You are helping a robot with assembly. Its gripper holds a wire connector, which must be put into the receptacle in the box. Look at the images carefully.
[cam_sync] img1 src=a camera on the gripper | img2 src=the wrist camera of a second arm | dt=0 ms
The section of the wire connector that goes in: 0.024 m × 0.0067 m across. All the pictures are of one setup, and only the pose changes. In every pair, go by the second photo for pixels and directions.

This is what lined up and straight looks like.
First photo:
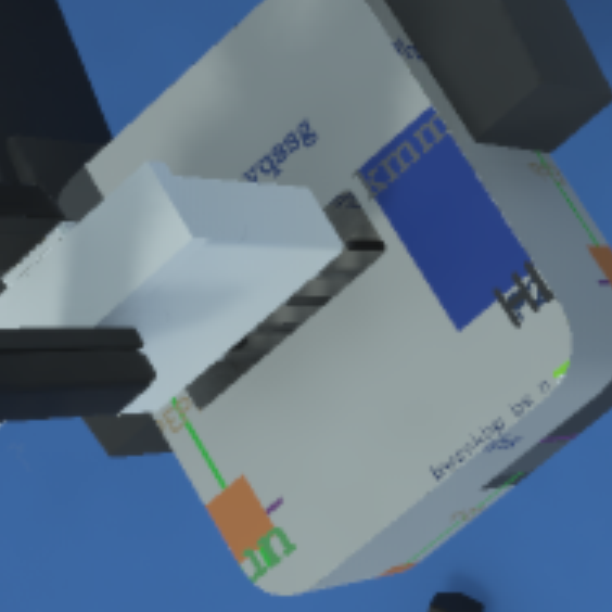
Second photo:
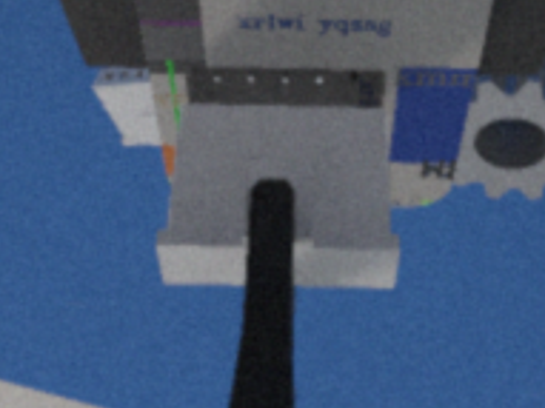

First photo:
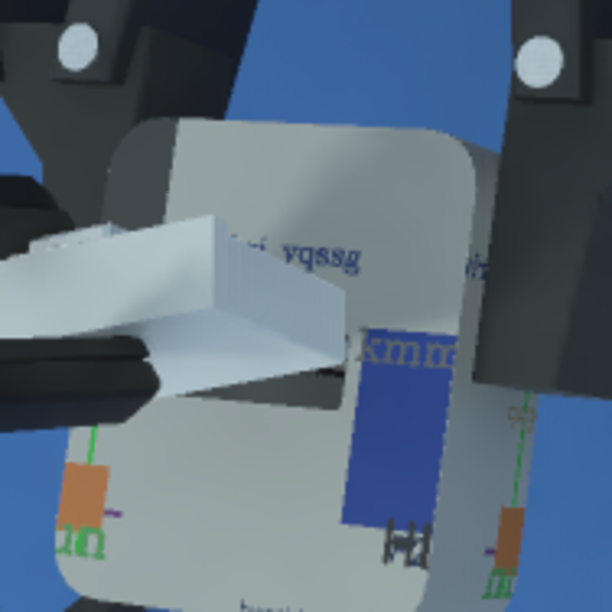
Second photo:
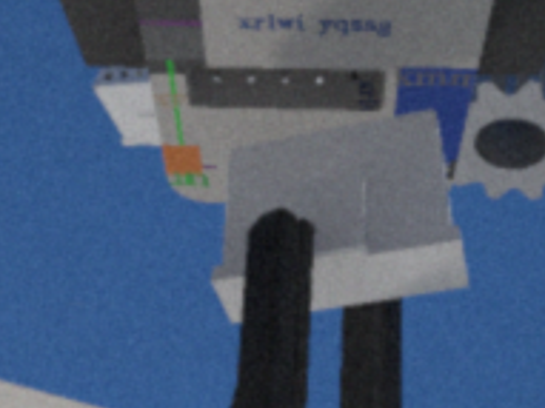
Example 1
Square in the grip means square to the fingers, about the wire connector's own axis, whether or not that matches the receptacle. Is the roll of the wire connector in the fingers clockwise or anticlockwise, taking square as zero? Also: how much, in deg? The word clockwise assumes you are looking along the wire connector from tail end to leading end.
26 deg clockwise
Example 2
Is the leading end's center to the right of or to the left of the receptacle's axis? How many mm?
6 mm right
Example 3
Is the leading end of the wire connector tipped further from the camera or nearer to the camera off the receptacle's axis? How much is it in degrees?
7 deg further
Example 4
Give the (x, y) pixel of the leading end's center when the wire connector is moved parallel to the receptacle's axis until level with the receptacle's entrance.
(336, 86)

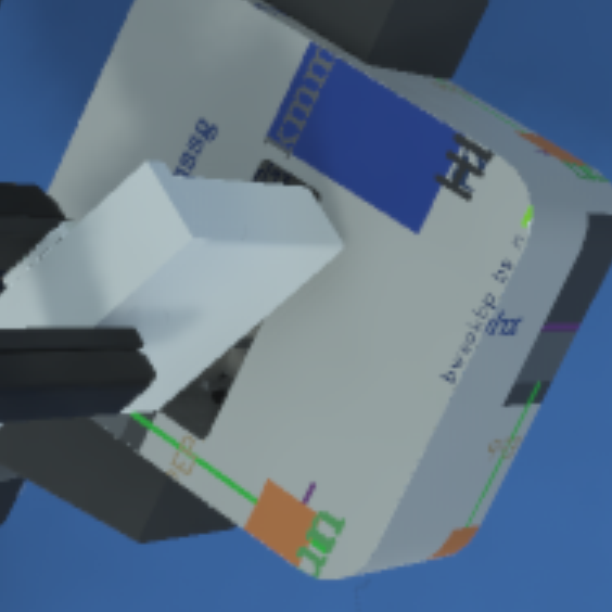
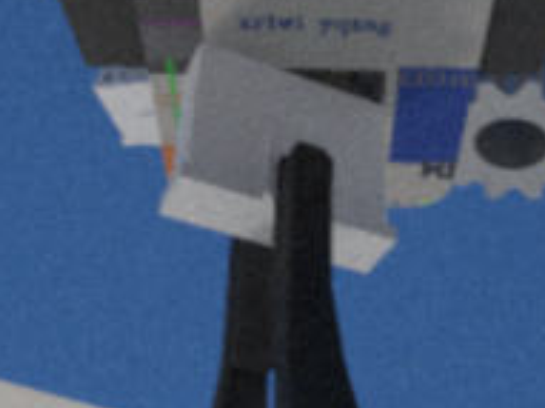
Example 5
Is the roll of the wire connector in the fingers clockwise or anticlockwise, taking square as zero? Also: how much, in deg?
0 deg
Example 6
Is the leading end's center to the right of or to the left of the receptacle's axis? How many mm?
0 mm
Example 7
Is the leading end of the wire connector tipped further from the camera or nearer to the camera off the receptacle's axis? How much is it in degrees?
0 deg
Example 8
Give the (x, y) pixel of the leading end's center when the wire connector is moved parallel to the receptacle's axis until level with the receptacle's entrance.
(285, 89)

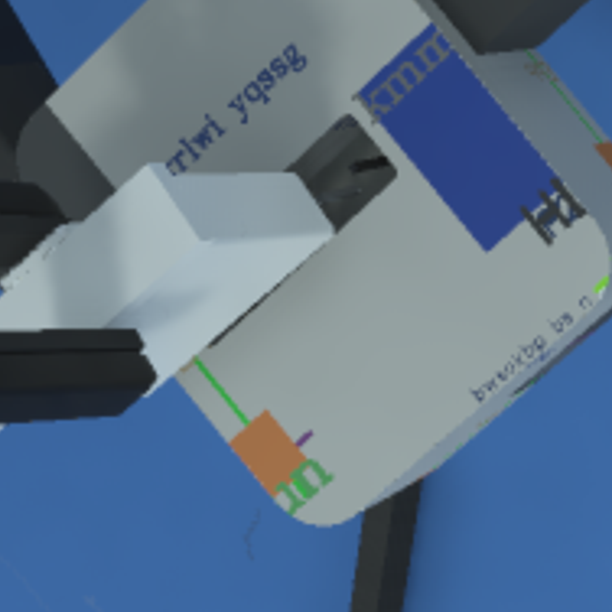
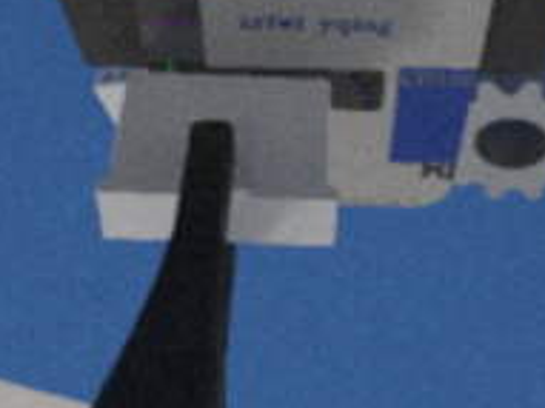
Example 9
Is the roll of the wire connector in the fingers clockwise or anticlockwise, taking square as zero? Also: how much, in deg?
0 deg
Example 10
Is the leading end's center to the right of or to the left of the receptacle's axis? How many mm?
7 mm left
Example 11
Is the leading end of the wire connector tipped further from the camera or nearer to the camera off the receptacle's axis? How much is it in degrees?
6 deg further
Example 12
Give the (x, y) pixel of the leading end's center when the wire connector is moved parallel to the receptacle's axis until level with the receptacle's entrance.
(229, 89)

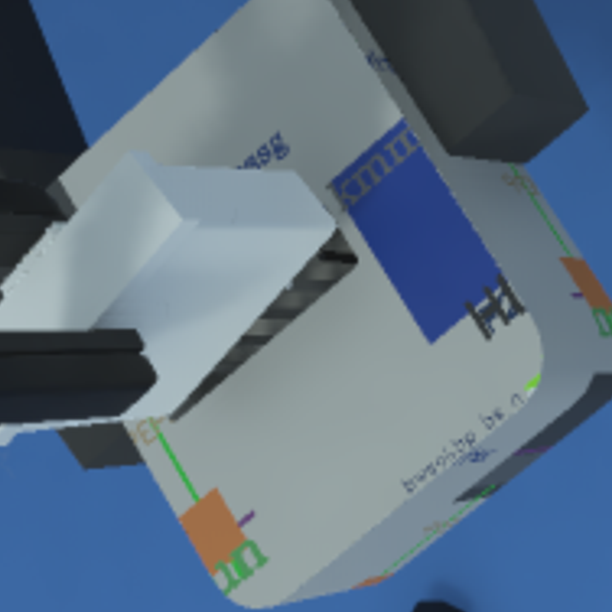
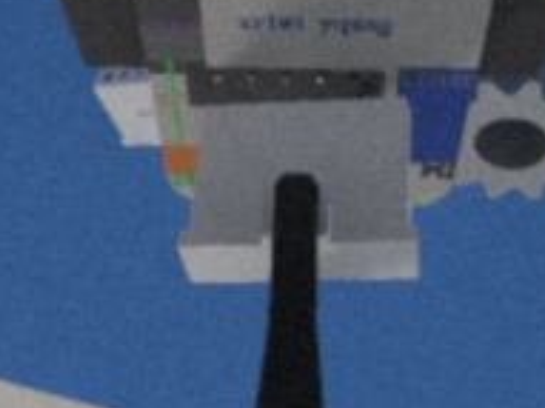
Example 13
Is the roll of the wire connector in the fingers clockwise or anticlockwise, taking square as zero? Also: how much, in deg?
7 deg anticlockwise
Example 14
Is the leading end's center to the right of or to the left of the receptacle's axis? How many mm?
3 mm right
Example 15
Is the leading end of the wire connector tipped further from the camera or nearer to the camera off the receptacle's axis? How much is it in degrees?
1 deg nearer
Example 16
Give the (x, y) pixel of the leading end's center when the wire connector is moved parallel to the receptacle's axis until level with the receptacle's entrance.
(308, 89)

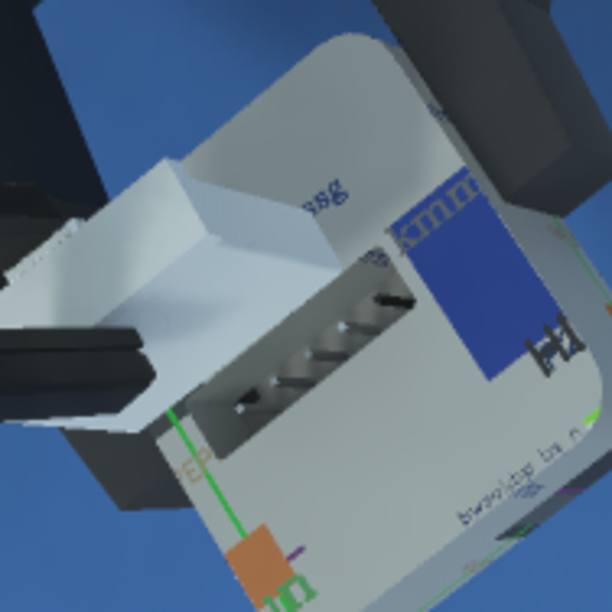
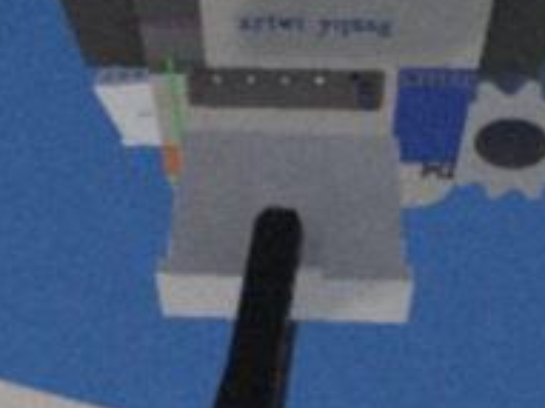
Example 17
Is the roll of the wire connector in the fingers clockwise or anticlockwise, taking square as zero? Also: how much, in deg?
0 deg
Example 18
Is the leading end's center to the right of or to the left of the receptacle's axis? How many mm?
1 mm right
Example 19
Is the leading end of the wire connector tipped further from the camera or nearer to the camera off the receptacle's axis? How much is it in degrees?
3 deg further
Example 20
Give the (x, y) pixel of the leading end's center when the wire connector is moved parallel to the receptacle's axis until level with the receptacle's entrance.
(292, 77)
